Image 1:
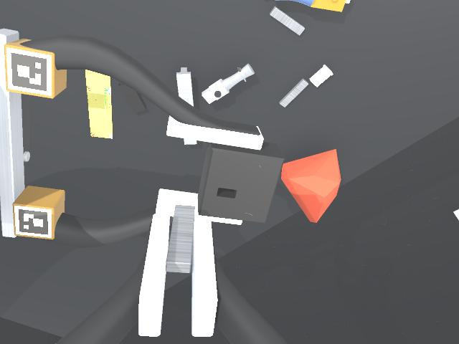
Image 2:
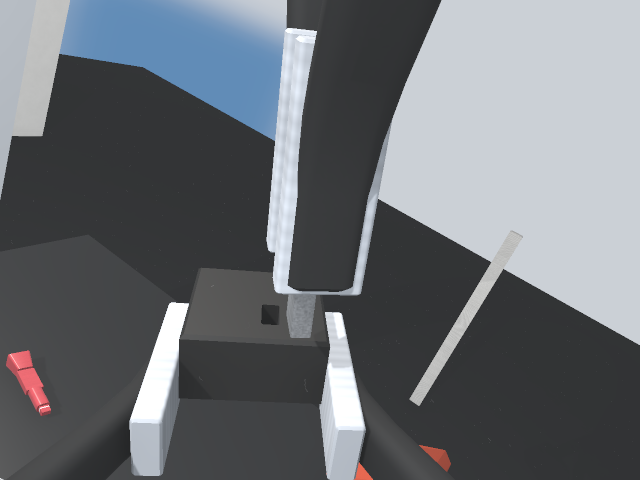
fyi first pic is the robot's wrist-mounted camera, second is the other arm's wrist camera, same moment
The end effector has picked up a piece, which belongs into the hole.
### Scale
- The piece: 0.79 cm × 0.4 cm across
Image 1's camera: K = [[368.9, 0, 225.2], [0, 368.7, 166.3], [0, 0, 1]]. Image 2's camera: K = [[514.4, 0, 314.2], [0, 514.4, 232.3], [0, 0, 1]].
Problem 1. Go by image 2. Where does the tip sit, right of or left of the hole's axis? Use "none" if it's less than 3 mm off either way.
right
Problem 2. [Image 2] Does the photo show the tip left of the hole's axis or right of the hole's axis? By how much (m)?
0.0061 m right
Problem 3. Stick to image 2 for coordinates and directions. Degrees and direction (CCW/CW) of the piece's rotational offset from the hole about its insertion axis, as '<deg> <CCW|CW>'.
5.0 CCW
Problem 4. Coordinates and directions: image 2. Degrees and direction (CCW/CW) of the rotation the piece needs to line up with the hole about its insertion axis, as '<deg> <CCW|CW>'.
5.0 CW
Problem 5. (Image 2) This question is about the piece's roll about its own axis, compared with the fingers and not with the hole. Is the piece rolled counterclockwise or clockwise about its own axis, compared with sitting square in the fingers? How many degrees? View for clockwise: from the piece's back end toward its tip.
0.0°
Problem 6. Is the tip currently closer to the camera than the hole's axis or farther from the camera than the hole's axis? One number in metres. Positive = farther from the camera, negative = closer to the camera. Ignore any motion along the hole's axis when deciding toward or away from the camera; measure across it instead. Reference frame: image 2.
-0.0166
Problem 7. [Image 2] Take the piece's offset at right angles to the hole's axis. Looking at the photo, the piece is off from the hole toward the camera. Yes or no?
Yes
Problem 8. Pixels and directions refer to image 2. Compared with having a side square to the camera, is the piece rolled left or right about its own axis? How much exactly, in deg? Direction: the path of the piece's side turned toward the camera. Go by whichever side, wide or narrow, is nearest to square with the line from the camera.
11.4° right
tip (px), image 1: x=185, y=209
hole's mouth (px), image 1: x=226, y=193
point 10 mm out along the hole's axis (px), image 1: x=228, y=205
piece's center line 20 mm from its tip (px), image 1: x=181, y=239
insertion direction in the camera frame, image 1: [-0.08, -0.44, 0.89]
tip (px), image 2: x=298, y=326
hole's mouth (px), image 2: x=270, y=314
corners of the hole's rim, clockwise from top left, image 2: x=261, y=304, x=279, y=305, x=279, y=325, x=261, y=324
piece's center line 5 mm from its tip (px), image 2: x=300, y=305
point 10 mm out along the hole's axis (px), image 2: x=274, y=277
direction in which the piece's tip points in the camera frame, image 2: [-0.11, 0.88, 0.46]
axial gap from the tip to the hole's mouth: 0.0090 m
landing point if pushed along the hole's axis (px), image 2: x=293, y=362
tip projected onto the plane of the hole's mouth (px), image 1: x=185, y=197
